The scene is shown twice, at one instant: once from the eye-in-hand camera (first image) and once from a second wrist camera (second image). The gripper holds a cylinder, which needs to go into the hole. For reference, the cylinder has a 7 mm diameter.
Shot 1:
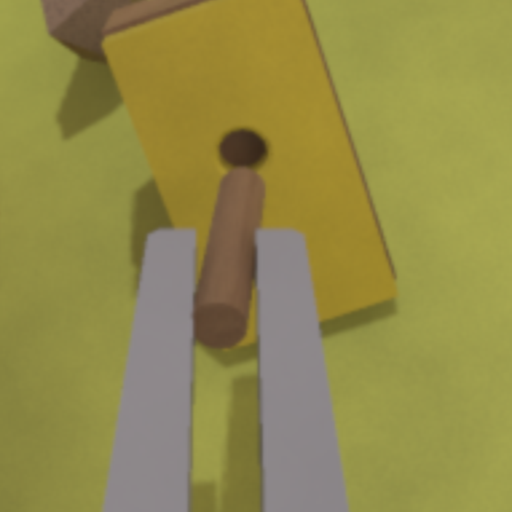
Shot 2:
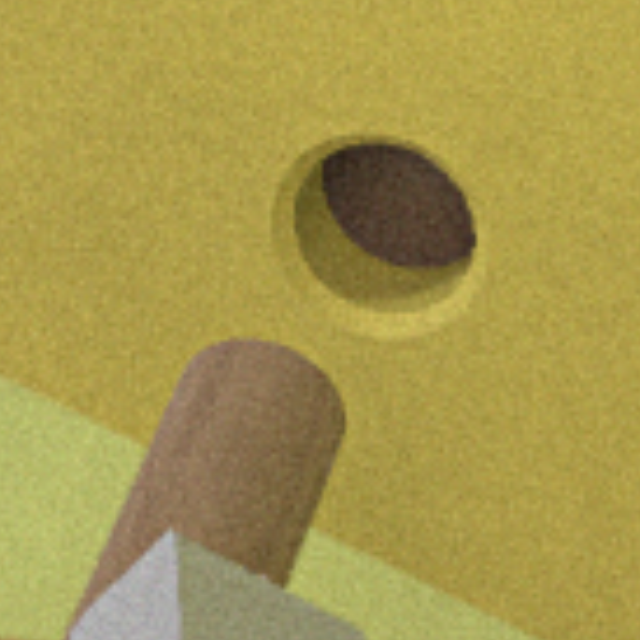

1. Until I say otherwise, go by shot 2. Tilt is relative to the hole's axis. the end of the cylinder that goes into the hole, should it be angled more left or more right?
right
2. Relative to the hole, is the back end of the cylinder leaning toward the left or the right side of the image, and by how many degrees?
Toward the right side, 2 degrees
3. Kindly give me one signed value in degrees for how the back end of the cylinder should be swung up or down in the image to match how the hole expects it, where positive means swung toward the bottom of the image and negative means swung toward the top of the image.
-9°
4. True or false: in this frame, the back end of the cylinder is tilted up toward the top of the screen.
False
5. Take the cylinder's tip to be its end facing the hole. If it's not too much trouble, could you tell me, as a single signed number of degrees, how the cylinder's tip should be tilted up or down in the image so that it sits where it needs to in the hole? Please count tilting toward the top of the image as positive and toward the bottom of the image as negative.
-9°
